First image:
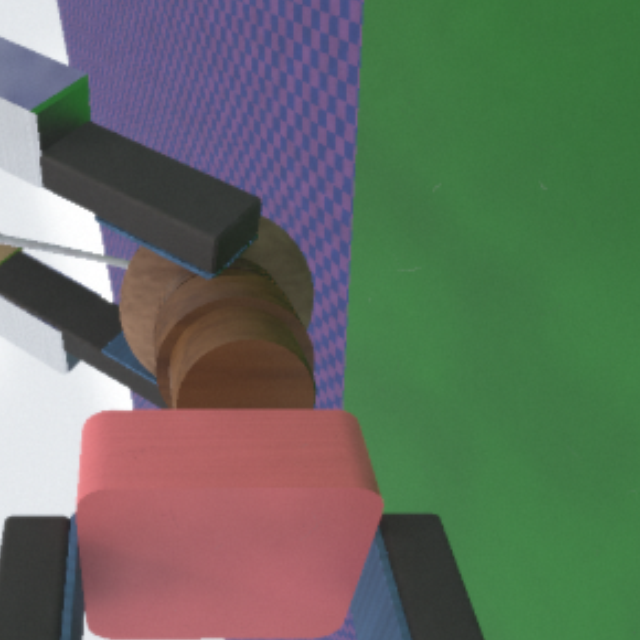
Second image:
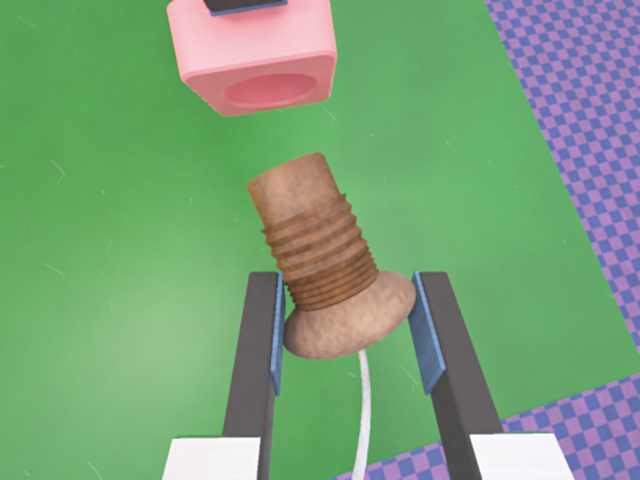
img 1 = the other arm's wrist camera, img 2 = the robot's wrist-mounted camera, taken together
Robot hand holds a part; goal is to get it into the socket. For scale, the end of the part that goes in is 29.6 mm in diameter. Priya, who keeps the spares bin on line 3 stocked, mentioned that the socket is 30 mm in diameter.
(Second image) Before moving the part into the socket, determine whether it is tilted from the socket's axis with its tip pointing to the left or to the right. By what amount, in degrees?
14° left

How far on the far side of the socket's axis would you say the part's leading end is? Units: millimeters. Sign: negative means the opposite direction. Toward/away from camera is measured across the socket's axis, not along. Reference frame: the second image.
6.5

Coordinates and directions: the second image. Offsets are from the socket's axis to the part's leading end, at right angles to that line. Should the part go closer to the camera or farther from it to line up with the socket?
Closer
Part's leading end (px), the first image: (245, 403)
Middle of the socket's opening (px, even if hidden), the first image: (222, 494)
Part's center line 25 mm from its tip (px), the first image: (230, 353)
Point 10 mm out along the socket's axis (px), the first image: (218, 454)
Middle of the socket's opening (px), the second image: (271, 92)
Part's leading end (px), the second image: (284, 169)
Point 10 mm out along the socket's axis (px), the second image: (277, 124)
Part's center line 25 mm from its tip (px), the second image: (312, 233)
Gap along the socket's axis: 24.1 mm
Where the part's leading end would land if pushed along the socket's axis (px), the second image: (272, 98)
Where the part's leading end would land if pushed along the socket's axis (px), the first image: (258, 492)
